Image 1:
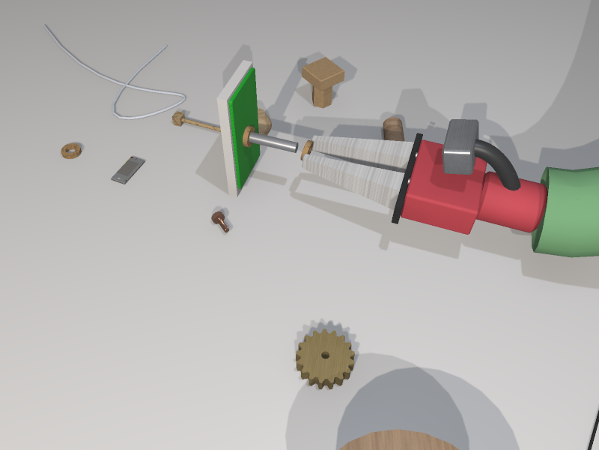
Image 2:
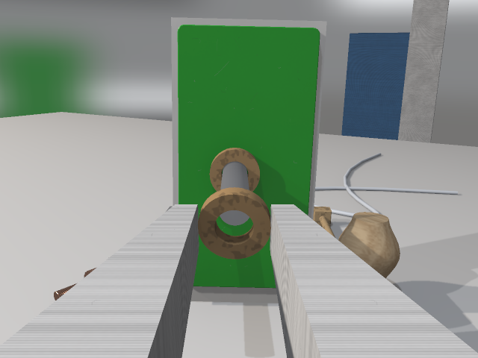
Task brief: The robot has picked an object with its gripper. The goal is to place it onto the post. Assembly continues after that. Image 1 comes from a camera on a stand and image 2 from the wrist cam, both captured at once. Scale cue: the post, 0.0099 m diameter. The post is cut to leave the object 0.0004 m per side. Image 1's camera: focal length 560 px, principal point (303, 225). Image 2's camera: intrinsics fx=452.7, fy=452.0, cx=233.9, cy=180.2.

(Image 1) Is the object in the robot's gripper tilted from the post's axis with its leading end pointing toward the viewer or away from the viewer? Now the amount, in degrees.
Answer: toward, 4°
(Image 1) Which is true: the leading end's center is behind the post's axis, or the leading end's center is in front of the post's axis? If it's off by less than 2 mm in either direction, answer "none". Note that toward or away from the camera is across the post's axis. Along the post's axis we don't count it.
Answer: none
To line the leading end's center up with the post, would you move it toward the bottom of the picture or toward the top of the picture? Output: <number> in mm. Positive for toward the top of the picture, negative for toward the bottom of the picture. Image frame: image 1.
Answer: 0.3
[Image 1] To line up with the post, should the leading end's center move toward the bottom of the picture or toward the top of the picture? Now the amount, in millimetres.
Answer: up, 0.3 mm
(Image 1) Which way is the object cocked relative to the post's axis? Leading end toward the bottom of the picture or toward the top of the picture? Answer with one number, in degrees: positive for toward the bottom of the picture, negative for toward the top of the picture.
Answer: -8
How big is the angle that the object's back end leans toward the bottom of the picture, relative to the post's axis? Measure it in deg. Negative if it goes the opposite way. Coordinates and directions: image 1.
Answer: 8
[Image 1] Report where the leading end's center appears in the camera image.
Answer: (304, 149)
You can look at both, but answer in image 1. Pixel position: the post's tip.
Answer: (296, 147)
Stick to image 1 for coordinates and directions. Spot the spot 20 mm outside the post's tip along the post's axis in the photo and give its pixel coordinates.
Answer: (317, 152)
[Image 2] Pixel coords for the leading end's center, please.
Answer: (235, 219)
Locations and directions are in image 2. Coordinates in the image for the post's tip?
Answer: (235, 209)
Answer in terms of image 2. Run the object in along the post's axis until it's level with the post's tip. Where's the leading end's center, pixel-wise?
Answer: (234, 211)
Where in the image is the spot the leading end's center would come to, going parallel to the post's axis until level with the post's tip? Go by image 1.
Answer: (296, 148)
